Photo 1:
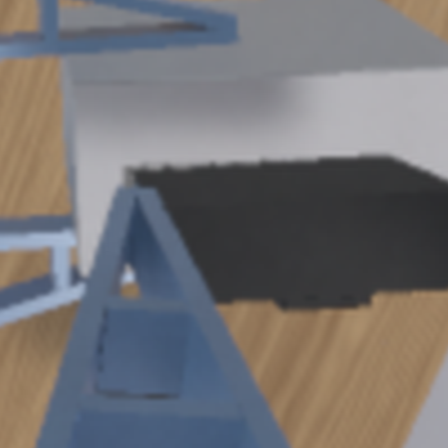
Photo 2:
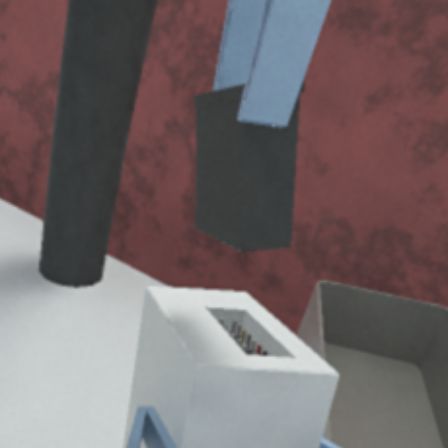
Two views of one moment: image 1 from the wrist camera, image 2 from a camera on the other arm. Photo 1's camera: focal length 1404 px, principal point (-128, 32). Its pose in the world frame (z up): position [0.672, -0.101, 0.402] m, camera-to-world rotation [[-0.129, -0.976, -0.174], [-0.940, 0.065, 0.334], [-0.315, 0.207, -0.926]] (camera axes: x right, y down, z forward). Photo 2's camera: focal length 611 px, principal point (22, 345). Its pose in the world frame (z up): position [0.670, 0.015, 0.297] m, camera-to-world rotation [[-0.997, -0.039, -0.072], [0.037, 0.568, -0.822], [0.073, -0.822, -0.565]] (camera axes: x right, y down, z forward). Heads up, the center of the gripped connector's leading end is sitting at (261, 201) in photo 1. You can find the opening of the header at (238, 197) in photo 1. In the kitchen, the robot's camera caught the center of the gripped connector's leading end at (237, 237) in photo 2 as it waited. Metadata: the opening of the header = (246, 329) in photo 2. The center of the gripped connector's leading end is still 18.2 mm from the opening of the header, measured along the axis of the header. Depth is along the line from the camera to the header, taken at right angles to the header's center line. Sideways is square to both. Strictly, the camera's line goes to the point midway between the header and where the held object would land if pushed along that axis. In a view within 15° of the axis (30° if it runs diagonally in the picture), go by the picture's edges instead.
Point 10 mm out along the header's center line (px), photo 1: (252, 223)
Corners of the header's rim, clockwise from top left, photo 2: (204, 307), (245, 309), (296, 358), (246, 355)
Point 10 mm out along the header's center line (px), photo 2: (256, 281)
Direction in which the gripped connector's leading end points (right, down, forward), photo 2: [0.08, 0.94, 0.32]
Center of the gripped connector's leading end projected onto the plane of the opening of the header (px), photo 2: (220, 328)
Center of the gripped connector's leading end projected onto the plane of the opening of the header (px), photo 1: (235, 155)
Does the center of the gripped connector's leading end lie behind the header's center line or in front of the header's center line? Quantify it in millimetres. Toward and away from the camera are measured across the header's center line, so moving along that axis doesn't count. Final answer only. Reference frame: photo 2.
In front, 2 mm
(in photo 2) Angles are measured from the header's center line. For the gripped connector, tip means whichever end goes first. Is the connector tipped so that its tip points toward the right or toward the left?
Its tip points toward the right.
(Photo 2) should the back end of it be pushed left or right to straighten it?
right
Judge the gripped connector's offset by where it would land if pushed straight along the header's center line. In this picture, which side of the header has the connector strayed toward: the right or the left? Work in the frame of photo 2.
It has strayed toward the left.
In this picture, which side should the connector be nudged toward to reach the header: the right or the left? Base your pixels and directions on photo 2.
It should be nudged toward the right.
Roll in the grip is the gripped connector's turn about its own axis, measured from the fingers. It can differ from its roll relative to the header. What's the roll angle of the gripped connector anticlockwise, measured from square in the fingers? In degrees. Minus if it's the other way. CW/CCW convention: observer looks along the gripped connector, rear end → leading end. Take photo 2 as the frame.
7.9
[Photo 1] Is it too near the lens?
Yes
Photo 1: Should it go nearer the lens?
No
